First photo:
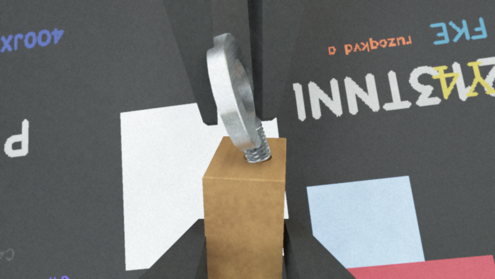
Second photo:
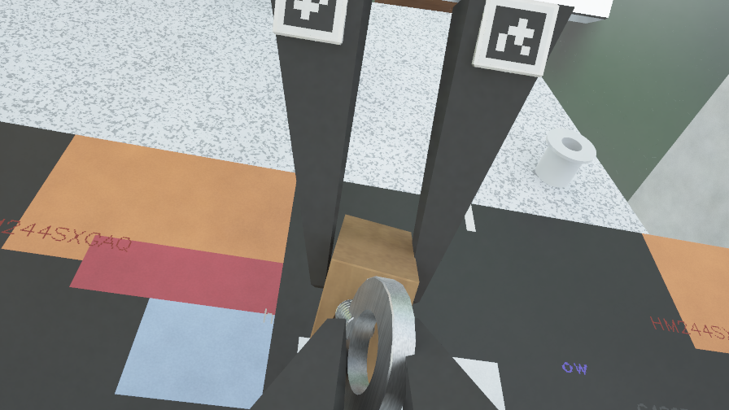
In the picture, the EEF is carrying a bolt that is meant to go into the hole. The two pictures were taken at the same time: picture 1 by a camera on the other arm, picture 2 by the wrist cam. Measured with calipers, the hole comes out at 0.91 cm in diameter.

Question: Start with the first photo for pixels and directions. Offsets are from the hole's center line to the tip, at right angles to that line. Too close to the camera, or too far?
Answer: Too close.
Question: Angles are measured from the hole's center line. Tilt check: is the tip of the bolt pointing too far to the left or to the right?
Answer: right
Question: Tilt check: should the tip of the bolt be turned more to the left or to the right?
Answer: left
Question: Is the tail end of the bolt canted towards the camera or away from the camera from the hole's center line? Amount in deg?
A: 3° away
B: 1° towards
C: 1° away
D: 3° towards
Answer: D
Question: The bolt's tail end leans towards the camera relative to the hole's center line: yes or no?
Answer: Yes
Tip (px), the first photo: (259, 157)
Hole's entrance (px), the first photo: (257, 156)
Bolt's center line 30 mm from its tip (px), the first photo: (227, 63)
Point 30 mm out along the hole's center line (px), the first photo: (258, 60)
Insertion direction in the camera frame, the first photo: [0.00, 0.94, 0.34]
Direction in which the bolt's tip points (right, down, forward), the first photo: [0.30, 0.88, 0.36]
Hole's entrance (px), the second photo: (349, 324)
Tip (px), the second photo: (349, 312)
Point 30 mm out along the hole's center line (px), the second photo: (339, 387)
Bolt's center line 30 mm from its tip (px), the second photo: (383, 372)
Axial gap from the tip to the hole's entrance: 0.0014 m
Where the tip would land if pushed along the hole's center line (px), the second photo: (349, 310)
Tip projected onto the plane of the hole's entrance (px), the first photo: (259, 161)
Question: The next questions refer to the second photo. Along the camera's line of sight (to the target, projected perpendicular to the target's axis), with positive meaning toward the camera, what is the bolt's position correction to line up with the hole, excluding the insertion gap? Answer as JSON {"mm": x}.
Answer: {"mm": -3.9}
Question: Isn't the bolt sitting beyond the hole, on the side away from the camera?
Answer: No
